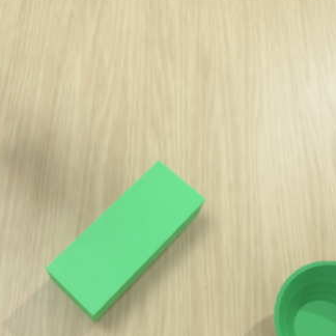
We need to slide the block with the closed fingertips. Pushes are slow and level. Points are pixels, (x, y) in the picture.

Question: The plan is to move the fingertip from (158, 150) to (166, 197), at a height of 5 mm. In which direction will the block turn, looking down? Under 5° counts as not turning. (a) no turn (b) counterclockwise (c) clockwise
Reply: c
